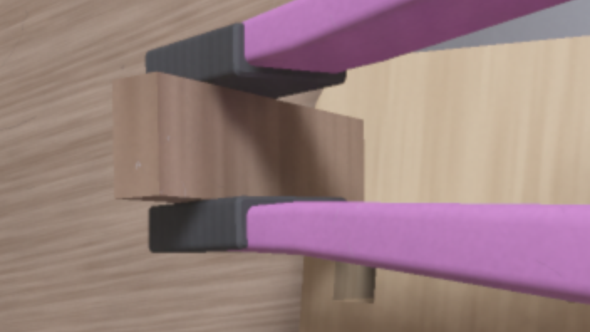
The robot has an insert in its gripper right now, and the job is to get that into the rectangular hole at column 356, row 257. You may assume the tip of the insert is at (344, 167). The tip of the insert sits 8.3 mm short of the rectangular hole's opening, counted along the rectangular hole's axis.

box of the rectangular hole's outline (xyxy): [332, 212, 380, 303]
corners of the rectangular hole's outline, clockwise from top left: (338, 212), (380, 212), (374, 303), (332, 300)
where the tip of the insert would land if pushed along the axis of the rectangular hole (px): (363, 169)
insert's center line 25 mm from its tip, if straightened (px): (281, 157)
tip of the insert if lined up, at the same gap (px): (337, 257)
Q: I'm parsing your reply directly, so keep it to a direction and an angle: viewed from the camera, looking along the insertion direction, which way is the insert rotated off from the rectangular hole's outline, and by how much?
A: counterclockwise 4.3°
